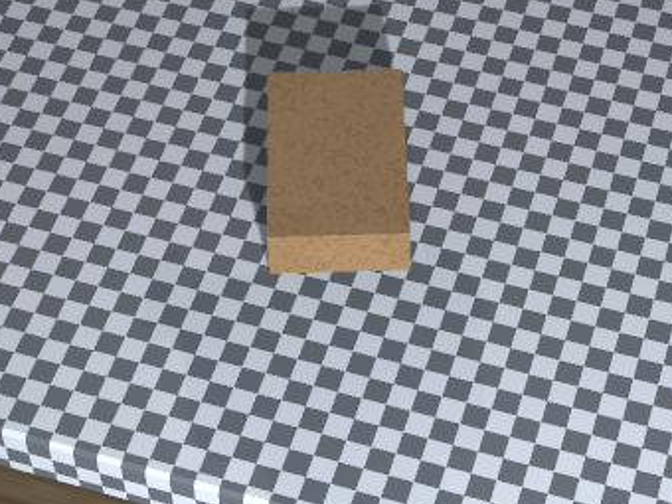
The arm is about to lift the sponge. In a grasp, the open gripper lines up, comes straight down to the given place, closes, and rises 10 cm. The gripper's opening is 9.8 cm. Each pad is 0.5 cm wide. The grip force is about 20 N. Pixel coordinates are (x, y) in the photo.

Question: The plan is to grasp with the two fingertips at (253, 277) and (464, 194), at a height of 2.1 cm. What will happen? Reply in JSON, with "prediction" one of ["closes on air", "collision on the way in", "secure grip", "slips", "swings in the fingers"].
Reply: {"prediction": "slips"}
